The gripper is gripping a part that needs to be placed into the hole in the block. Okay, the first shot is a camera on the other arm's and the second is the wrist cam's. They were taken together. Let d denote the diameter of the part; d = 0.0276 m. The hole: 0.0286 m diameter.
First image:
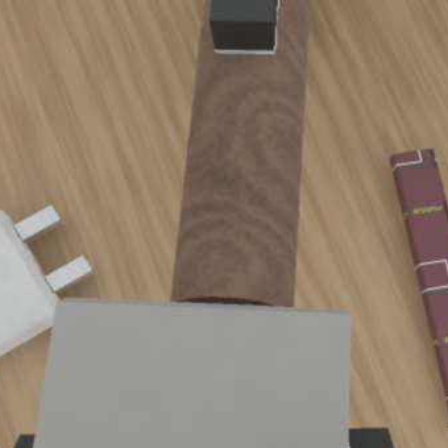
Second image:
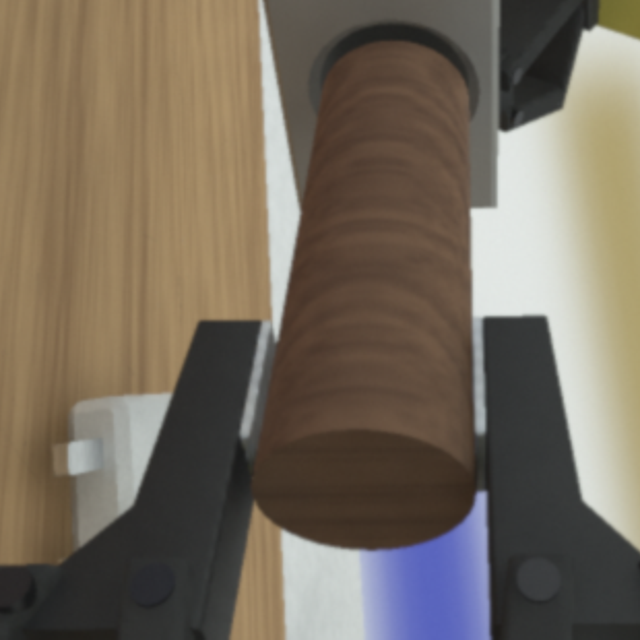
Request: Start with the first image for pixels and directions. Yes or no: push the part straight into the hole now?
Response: Yes. It's lined up and straight, so guide it straight in.
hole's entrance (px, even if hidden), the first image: (231,327)
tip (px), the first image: (231,315)
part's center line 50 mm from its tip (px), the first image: (247,119)
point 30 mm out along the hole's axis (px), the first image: (241,205)
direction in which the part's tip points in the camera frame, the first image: [-0.06, 0.96, -0.27]
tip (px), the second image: (395,102)
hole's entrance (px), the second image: (394,92)
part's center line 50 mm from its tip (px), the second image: (379,306)
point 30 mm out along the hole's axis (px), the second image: (385,200)
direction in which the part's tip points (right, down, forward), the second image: [0.00, -0.64, 0.77]
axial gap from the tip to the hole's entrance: 2.8 mm
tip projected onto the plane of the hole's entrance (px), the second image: (396,93)
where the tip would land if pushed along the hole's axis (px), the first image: (230,327)
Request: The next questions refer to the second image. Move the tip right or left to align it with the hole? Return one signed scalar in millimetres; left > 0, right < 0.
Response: +0.4
